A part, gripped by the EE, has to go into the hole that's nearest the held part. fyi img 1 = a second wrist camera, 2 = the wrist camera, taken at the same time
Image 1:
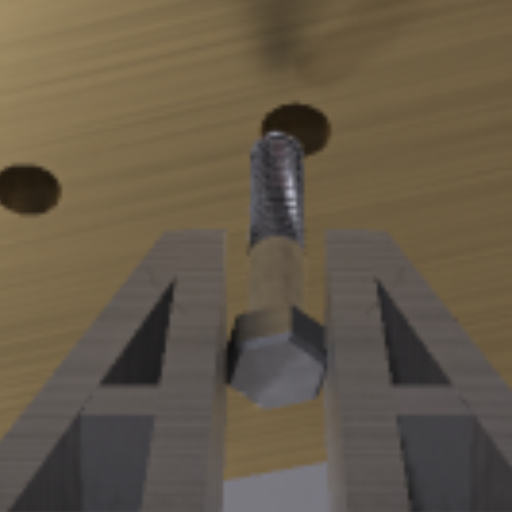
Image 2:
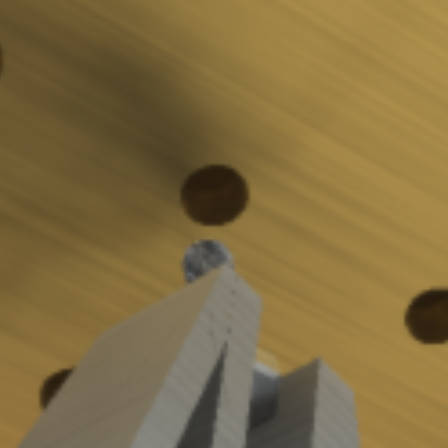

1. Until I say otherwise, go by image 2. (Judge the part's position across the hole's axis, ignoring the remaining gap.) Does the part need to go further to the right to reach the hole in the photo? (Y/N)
Y
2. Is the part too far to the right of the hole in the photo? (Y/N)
N
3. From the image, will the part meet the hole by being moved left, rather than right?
No
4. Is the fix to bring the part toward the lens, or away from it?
Toward the lens, 3 mm.
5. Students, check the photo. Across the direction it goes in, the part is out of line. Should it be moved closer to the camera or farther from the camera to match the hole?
Closer
